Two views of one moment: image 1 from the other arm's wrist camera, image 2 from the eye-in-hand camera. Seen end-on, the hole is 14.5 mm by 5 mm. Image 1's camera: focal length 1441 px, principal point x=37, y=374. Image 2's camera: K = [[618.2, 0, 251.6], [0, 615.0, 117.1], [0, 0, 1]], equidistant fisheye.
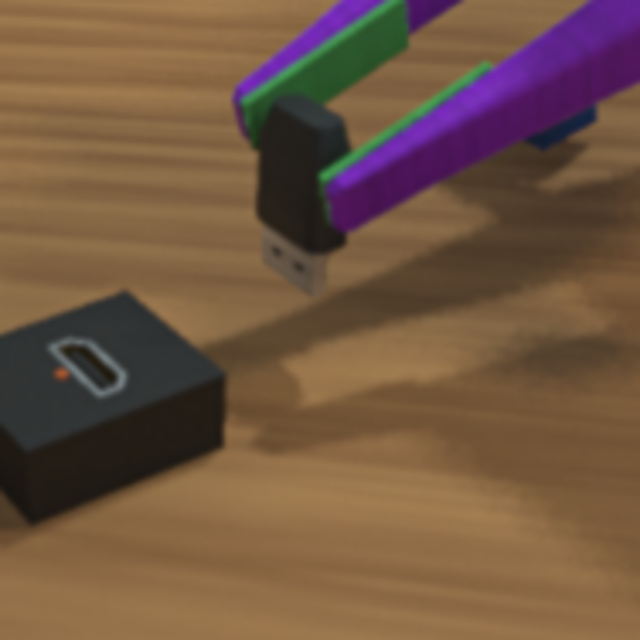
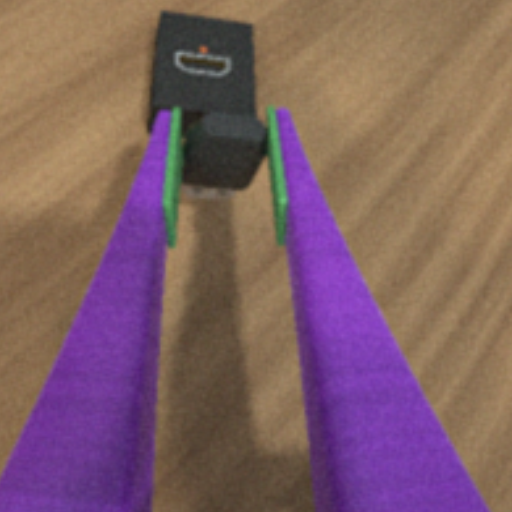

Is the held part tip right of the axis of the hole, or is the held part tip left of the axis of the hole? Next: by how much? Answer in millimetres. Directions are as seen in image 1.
33 mm right
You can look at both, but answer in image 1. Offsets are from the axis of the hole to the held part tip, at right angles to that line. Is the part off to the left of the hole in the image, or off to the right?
It's off to the right.
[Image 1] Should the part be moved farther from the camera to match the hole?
No
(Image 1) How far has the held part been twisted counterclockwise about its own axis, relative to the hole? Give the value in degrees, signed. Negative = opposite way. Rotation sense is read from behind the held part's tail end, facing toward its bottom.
0.0
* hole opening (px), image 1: x=90, y=364
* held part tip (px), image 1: x=296, y=276
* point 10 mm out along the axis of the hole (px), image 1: x=88, y=312
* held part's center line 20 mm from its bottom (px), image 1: x=303, y=172
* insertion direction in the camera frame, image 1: [0.05, 0.81, 0.58]
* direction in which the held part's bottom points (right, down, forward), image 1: [0.05, 0.81, 0.58]
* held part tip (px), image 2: x=206, y=191
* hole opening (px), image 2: x=202, y=64
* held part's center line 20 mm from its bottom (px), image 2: x=223, y=152
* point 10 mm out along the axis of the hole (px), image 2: x=209, y=42
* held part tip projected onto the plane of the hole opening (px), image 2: x=205, y=193
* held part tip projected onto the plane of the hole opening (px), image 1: x=296, y=283
